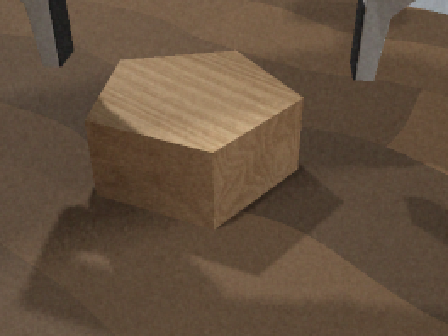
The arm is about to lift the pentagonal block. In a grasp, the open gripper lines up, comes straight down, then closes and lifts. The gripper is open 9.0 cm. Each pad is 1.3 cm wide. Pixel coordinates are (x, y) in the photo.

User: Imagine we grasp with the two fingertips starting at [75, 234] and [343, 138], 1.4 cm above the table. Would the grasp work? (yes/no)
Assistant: no
